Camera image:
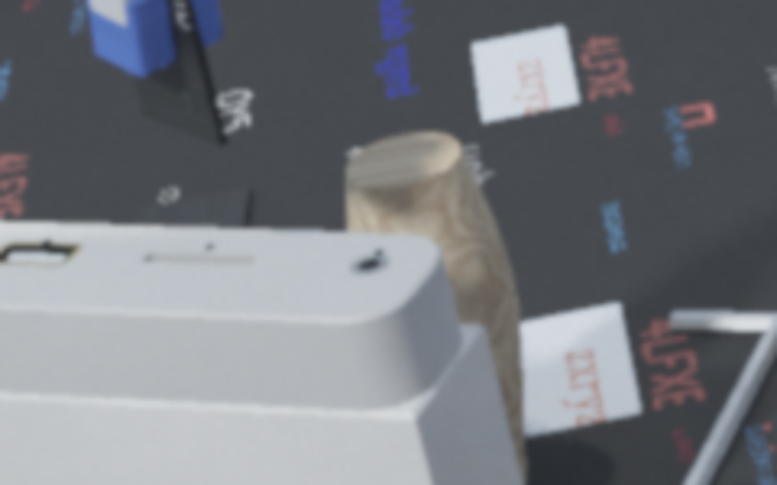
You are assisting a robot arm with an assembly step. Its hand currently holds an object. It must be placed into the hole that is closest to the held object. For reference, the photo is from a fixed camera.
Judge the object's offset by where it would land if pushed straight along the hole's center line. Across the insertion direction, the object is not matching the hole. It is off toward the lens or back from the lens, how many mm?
Toward the lens, 3.8 mm.
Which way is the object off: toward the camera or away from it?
Toward the camera, 3.8 mm.
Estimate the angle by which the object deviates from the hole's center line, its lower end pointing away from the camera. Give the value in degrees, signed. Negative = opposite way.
+3
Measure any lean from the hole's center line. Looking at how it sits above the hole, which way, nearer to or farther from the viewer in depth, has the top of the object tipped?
Toward the viewer
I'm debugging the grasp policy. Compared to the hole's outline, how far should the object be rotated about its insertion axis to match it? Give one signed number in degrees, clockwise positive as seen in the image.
-23°
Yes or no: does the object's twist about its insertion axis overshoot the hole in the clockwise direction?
Yes
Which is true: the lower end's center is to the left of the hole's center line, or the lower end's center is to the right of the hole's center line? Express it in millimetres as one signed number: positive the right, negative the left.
+4.7
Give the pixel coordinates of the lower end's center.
[185, 129]
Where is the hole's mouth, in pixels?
[199, 259]
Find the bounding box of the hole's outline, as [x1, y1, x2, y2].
[140, 252, 258, 265]
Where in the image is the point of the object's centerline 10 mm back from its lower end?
[174, 85]
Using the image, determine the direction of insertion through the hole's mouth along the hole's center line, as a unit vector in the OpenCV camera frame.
[0.14, 0.83, 0.55]
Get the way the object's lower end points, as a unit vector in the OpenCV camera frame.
[0.10, 0.80, 0.59]
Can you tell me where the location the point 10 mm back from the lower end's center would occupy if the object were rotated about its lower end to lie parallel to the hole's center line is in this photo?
[172, 84]
